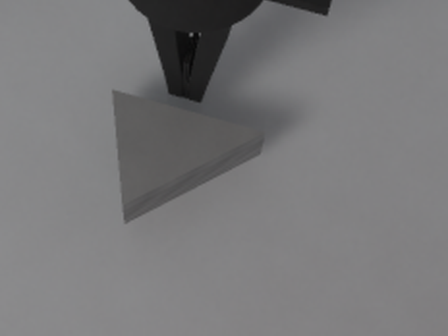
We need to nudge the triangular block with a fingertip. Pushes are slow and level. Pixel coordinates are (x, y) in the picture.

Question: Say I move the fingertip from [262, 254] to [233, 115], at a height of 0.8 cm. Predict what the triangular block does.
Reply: It slides, and turns counterclockwise by about 40° (seen from above).
